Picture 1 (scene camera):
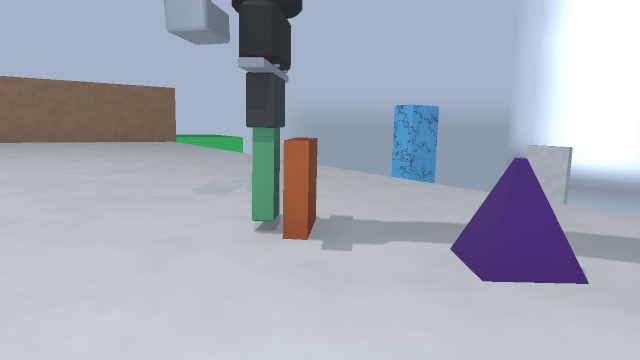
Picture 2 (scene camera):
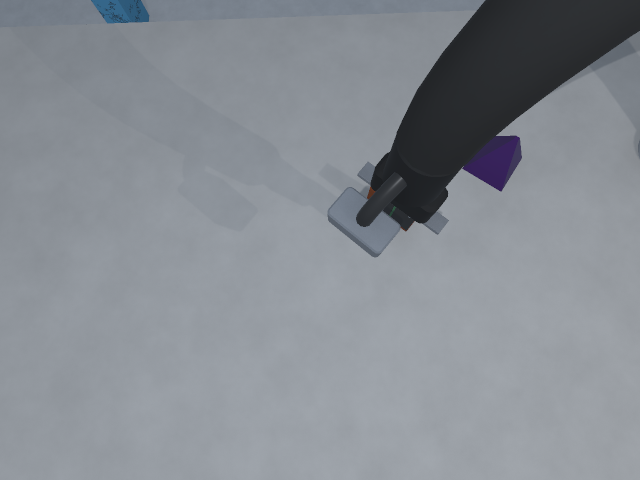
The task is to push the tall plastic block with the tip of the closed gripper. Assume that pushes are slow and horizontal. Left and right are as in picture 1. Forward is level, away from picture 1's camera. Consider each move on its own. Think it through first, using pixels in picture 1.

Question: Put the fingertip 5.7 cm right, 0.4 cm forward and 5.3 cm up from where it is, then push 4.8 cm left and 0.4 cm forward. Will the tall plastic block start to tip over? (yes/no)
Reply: Center of mass: (301, 184)
Path: (340, 151) to (279, 149)
The push is 6.3 cm up, and the edge of the base is 0.9 cm past the center of mass.
Tipping takes table friction over about 0.1, and most tables have more.
Answer: yes

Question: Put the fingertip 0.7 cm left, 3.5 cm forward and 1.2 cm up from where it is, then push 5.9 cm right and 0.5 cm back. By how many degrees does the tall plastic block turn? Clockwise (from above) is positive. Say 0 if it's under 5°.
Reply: Center of mass: (301, 184)
Path: (263, 195) to (331, 198)
Looking along the push, its line passes 2.5 cm left of the center of mass.
Pushing on the left turns it clockwise.
Answer: 54
